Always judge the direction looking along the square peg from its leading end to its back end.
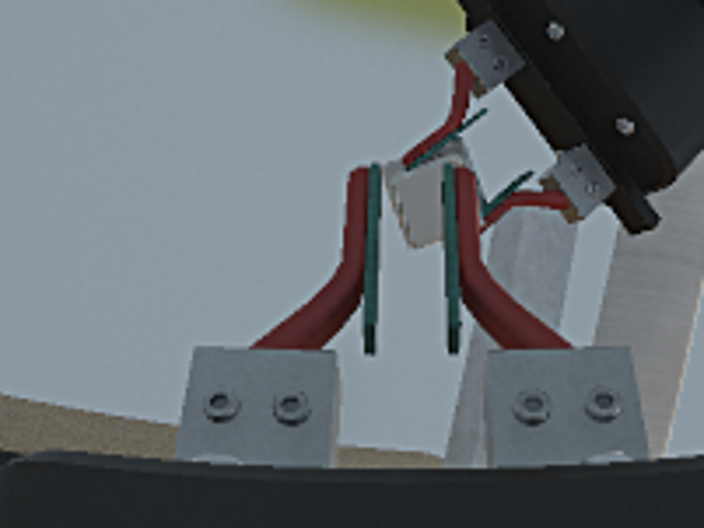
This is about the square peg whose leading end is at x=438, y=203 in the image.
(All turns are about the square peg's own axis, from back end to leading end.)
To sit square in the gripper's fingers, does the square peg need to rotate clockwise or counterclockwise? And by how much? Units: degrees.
counterclockwise, 16°
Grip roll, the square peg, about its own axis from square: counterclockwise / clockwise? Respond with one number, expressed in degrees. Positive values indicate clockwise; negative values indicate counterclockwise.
16
